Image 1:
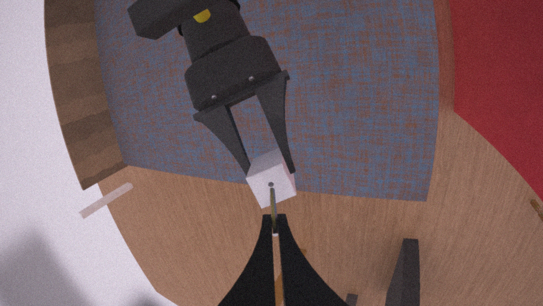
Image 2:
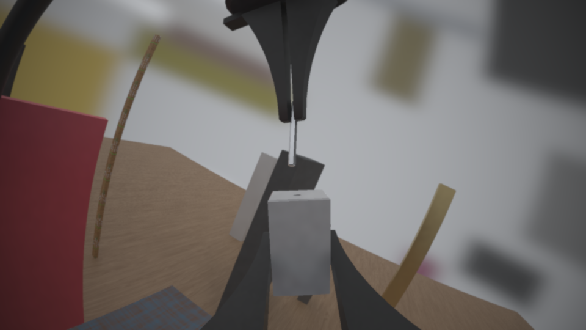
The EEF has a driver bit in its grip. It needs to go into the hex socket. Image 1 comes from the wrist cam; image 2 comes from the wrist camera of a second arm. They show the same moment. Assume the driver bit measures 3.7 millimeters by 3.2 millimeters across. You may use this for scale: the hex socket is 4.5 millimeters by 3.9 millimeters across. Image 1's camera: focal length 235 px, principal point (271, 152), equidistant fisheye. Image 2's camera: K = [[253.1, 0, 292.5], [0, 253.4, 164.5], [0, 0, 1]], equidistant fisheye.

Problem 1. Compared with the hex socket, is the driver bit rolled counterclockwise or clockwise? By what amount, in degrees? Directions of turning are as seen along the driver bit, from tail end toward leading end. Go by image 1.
Unclear from this view: probably between 29° clockwise and 21° counterclockwise. A closer look or another angle would help.
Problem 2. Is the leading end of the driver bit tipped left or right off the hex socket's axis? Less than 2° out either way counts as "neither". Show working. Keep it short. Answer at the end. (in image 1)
Leading end at (271, 189)
30 mm back along its center line: (274, 226)
If it were straight, that would be at (269, 211)
The difference has a component of 6.3 px right
At about 1.8 px/mm, that's 6.3 / 1.8 = 3.5 mm
Its tail end leans asin(3.5 / 30) = 7° that way, so its leading end points left
Answer: left
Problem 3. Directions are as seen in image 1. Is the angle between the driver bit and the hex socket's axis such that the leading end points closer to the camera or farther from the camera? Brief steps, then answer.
If it were straight, the driver bit would be seen about 24° from end-on
It's seen about 45° from end-on
Its tail end leans 45 - 24 = 21° farther from the camera, so its leading end points closer to the camera
Answer: closer
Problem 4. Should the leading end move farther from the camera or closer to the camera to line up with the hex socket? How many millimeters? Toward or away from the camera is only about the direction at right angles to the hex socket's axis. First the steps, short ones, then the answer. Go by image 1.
Image 1: leading end at (271, 189), hex socket at (270, 184)
Image 2: leading end at (291, 165), hex socket at (297, 195)
Let g be the gap along the axis, d the offset away from image 1's camera, and s the offset to the right in image 1
s ≈ 0.9 mm
In image 1 it looks 3.0 mm out along the axis: 0.39 g + 0.92 d - 0.01 s = 3.0
In image 2 it looks 14.2 mm out along the axis: 0.99 g + 0.15 d + 0.08 s = 14.2
Solving: g = 14.7 mm, d = -3.0 mm
Answer: farther, 3.0 mm
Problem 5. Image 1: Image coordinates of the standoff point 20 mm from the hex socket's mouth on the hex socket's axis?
(269, 196)
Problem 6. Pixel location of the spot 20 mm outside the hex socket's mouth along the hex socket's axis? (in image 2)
(295, 154)
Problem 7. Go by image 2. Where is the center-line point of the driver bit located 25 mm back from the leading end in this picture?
(293, 120)
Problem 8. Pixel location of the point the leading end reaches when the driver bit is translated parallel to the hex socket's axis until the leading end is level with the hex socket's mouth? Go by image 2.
(292, 195)
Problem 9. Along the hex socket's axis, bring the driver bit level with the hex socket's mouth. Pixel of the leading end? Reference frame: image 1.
(272, 180)
